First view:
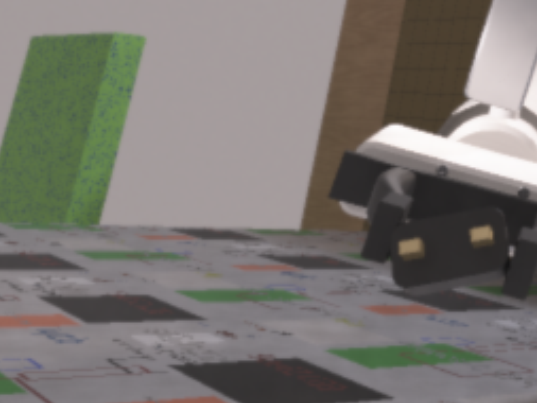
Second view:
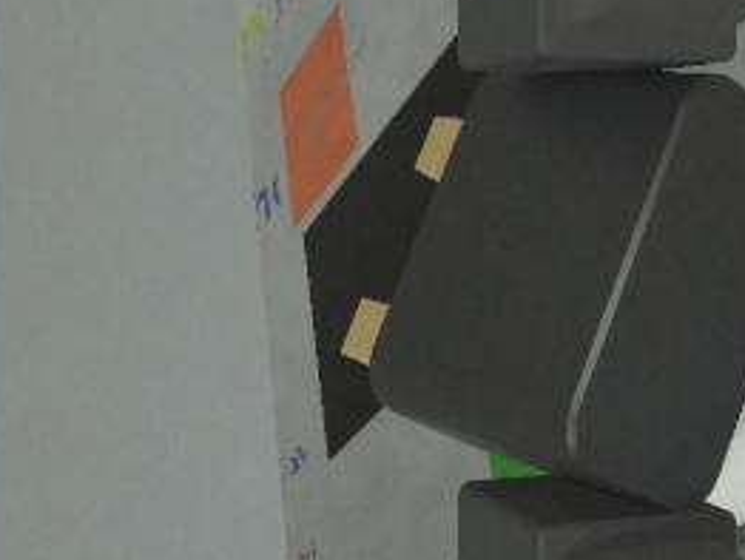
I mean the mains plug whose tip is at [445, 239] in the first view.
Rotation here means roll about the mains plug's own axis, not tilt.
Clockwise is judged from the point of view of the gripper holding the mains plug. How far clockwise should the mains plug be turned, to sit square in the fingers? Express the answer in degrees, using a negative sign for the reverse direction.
-24.2

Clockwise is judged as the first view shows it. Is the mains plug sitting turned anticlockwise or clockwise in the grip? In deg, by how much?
anticlockwise, 24.2 deg
